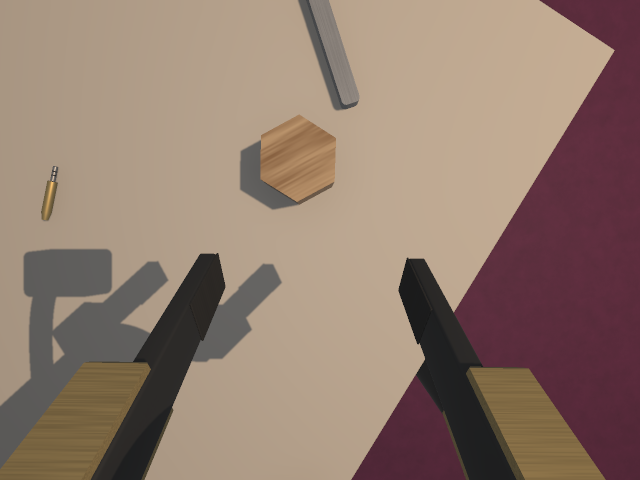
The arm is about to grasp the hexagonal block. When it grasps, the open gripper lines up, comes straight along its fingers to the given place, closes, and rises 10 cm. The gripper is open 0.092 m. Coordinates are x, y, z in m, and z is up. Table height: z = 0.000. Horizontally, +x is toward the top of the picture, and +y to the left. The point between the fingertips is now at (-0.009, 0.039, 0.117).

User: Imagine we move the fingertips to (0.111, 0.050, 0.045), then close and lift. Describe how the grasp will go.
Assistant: The fingers miss it, and close on air.

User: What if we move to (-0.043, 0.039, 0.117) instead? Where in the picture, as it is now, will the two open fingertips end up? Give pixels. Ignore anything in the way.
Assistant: (223, 336) and (401, 339)

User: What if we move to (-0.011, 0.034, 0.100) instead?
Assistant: (241, 269) and (401, 273)

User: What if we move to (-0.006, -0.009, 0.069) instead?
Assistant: (316, 254) and (448, 257)

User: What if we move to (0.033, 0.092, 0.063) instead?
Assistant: (170, 197) and (302, 201)
